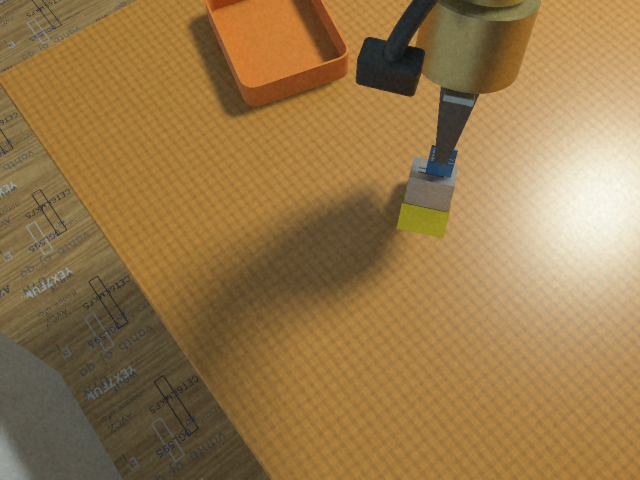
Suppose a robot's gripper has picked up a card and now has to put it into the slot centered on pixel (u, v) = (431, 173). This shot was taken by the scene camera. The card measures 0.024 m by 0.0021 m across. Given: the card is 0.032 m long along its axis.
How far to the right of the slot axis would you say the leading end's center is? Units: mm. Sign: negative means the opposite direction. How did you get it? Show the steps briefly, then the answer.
Leading end at x=438, y=174, slot at x=431, y=173
Gap along the axis ≈ 1.5 mm
Pushed straight in, it lands at x=437, y=175
Its miss has a component of 6.8 px right
Scale that way ≈ 1.08 px/mm
Offset = 6.8 / 1.08 = 6.3 mm
Answer: +6.3
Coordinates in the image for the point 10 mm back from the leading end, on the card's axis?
x=440, y=166
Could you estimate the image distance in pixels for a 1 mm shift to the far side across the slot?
0.6
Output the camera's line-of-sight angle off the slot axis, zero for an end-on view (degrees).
57 degrees
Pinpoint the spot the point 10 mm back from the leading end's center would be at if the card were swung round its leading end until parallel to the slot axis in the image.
x=440, y=165
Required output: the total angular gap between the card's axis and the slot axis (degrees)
7 degrees
